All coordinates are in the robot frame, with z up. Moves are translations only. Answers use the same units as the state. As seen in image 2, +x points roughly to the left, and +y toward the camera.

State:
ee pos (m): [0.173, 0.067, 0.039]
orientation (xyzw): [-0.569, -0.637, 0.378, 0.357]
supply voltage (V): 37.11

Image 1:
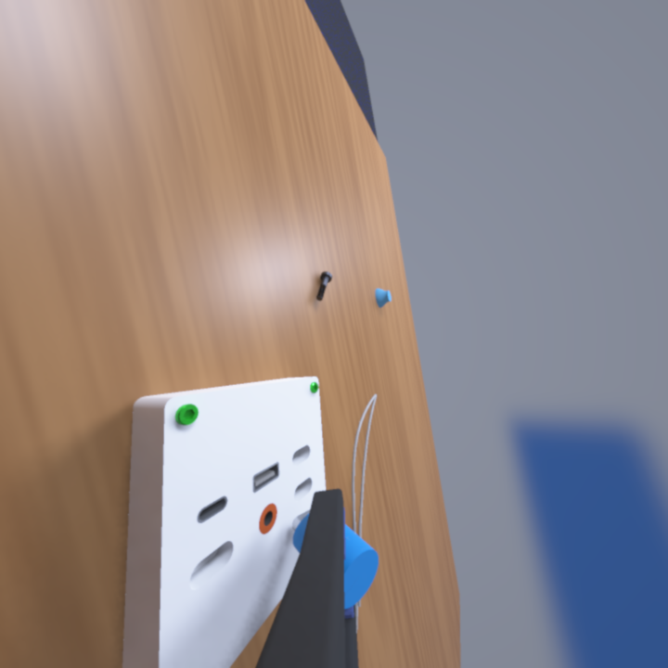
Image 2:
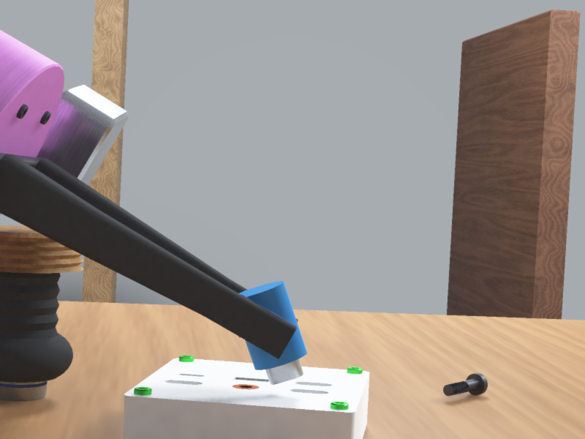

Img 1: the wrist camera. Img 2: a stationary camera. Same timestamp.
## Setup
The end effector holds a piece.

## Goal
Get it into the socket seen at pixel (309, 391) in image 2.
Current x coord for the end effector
0.173 m
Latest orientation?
[-0.569, -0.637, 0.378, 0.357]
